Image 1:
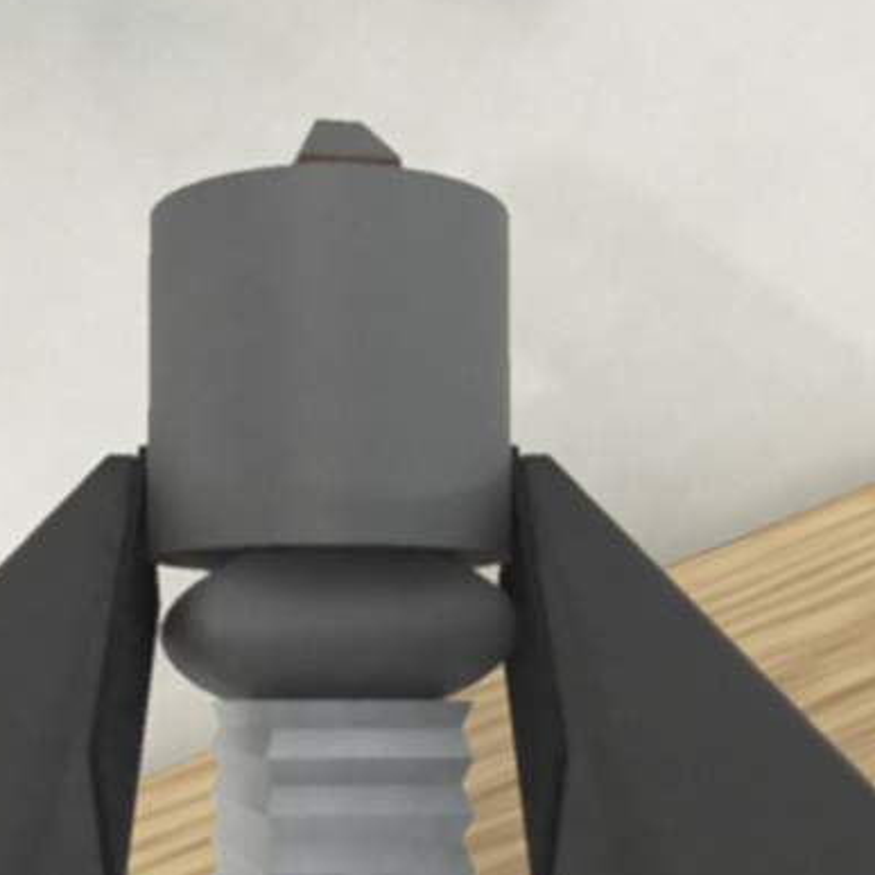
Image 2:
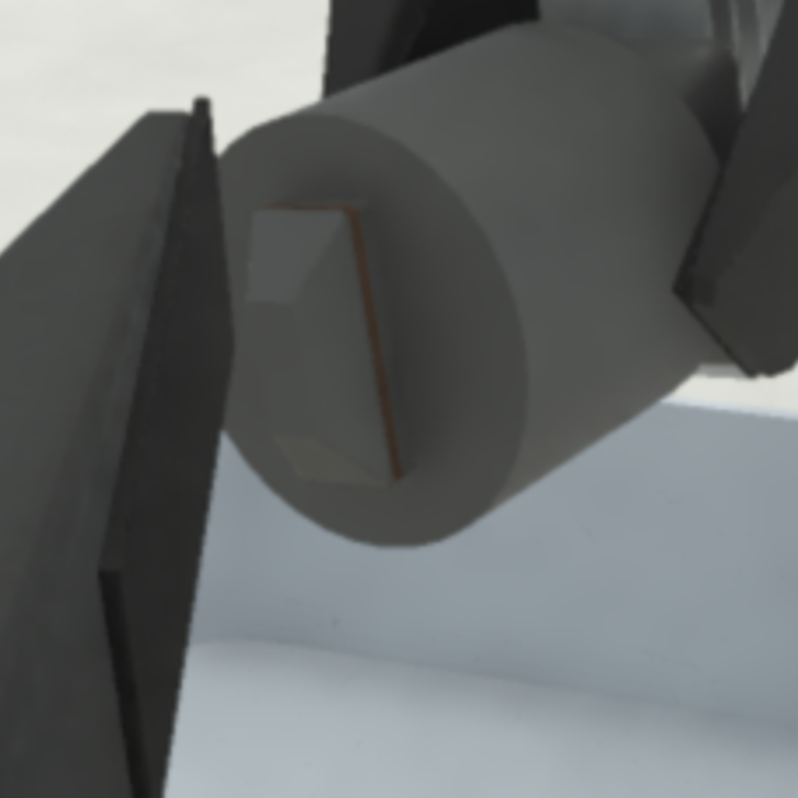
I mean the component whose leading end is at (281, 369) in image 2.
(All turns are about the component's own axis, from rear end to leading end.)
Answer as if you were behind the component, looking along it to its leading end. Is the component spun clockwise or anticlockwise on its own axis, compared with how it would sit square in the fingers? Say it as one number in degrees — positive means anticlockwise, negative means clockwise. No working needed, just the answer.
-11

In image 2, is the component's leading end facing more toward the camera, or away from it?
Toward

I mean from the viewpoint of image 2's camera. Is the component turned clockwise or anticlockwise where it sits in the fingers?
Anticlockwise

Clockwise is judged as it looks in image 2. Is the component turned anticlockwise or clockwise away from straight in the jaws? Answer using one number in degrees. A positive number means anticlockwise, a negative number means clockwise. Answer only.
+11
